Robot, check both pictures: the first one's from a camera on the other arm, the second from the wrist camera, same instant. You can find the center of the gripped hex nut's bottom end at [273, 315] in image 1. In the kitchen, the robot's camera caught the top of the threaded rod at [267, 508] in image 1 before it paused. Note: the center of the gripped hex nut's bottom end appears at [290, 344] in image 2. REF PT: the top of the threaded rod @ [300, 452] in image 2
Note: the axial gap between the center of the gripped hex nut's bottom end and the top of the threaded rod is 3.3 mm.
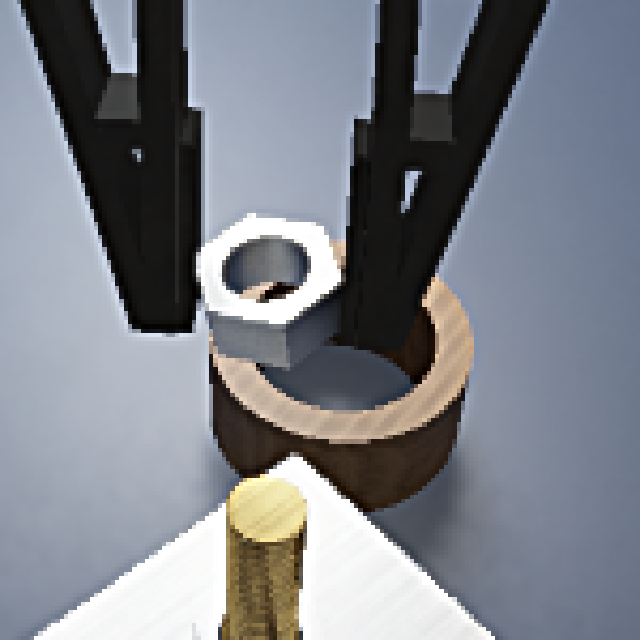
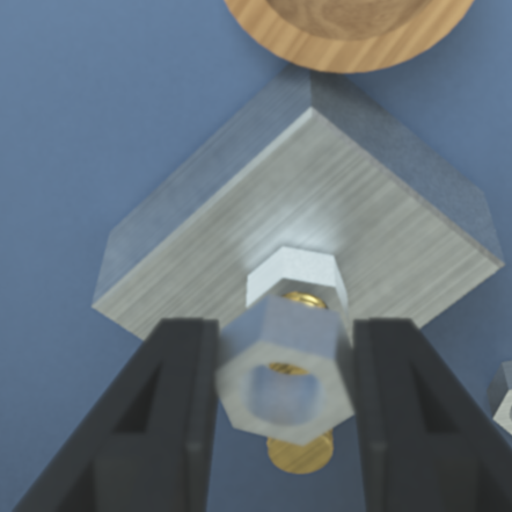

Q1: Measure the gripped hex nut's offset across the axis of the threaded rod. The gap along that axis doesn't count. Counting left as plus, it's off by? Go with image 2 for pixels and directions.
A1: 1 mm

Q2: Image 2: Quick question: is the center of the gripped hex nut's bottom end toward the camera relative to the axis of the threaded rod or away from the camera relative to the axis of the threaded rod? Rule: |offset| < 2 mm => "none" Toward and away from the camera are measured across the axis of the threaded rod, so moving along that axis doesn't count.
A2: Toward

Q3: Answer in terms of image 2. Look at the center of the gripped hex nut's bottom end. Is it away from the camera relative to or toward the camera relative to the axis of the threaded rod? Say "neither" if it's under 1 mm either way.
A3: Toward
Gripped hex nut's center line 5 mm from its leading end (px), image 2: [284, 381]
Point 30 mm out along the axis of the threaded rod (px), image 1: [277, 282]
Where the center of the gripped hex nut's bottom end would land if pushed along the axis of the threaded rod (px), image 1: [272, 337]
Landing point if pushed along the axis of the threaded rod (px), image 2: [290, 322]
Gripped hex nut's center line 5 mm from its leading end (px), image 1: [268, 280]
